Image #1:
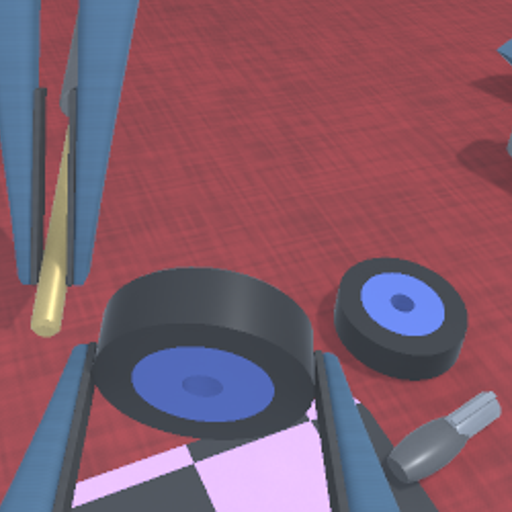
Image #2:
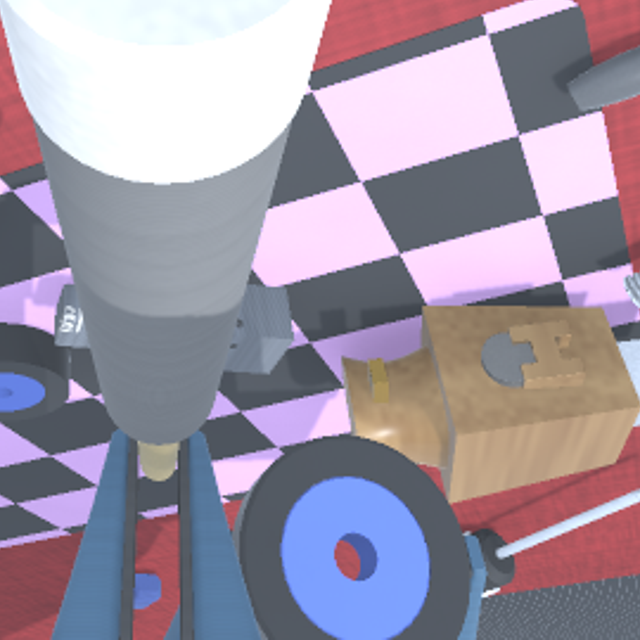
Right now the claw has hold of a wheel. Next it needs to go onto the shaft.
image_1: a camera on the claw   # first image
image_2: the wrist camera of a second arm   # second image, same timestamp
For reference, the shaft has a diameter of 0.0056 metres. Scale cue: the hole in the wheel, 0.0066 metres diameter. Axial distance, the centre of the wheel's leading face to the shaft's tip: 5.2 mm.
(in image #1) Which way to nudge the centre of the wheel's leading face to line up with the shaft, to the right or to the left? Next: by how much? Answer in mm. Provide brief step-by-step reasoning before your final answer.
Leading end at [207, 327], shaft at [44, 331]
Gap along the axis ≈ 5.2 mm
Pushed straight on, it lands at [208, 299]
Its miss has a component of 159.5 px to the right
Scale that way ≈ 5.61 px/mm
Offset = 159.5 / 5.61 = 28.4 mm
Answer: Left, 28.4 mm
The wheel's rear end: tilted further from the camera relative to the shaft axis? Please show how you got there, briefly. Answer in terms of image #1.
Leading end at [207, 327]
10 mm back along its center line: [202, 384]
If it were straight, that would be at [207, 385]
The difference has a component of 0.9 px nearer to the camera
At about 3.05 px/mm, that's 0.9 / 3.05 = 0.3 mm
Its rear end leans asin(0.3 / 10) = 2° that way, so its leading end points further from the camera
Answer: No
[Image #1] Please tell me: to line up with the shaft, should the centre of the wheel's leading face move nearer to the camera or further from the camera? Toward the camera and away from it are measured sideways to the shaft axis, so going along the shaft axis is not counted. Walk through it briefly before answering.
Leading end at [207, 327], shaft at [44, 331]
Gap along the axis ≈ 5.2 mm
Pushed straight on, it lands at [208, 299]
Its miss has a component of 45.1 px nearer to the camera
Scale that way ≈ 2.96 px/mm
Offset = 45.1 / 2.96 = 15.2 mm
Answer: Further
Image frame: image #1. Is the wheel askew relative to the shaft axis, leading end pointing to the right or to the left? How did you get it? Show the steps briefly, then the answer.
Leading end at [207, 327]
10 mm back along its center line: [202, 384]
If it were straight, that would be at [207, 385]
The difference has a component of 4.7 px to the left
At about 6.27 px/mm, that's 4.7 / 6.27 = 0.7 mm
Its rear end leans asin(0.7 / 10) = 4° that way, so its leading end points to the right
Answer: Right
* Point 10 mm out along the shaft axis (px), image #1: [35, 385]
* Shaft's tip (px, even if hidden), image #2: [158, 461]
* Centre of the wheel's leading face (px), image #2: [355, 556]
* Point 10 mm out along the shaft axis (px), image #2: [158, 470]
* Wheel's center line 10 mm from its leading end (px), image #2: [340, 562]
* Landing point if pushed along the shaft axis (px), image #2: [362, 554]
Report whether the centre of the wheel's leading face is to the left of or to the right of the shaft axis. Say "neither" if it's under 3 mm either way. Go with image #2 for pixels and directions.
Right
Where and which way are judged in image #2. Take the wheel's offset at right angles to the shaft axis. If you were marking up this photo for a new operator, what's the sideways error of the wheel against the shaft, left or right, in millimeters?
Right, 29.6 mm
